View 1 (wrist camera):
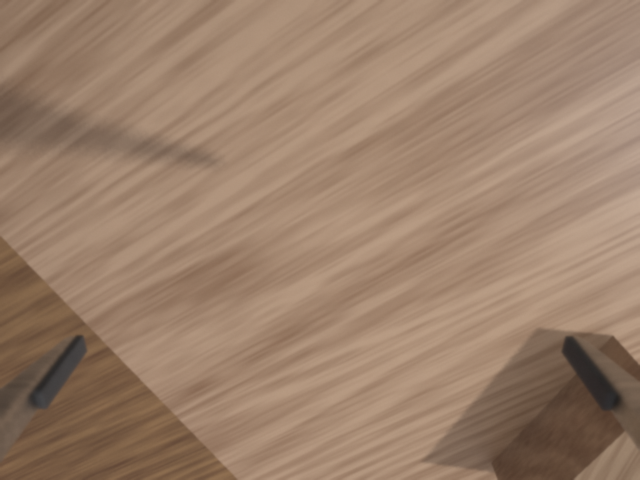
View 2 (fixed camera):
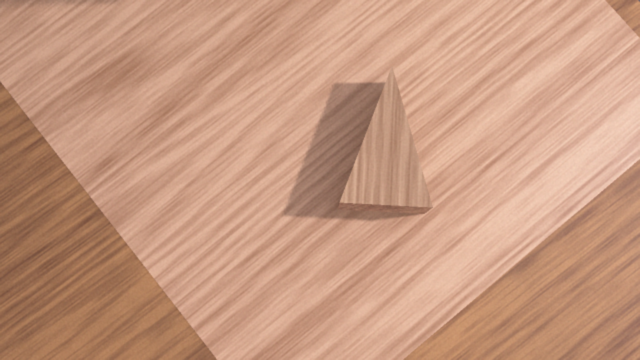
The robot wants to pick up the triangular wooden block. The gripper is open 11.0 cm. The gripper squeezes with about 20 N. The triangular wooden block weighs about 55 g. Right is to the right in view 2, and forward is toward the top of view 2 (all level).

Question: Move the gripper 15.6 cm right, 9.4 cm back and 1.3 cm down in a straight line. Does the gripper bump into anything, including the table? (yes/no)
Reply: no
